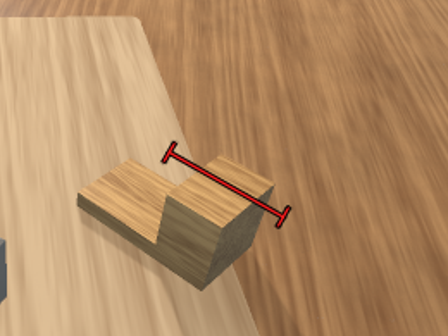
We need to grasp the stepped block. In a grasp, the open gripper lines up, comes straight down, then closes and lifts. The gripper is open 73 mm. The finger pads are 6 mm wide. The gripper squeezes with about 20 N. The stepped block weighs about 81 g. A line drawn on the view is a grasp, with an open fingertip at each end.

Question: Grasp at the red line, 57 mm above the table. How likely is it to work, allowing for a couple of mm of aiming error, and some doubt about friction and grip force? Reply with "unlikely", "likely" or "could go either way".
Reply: unlikely
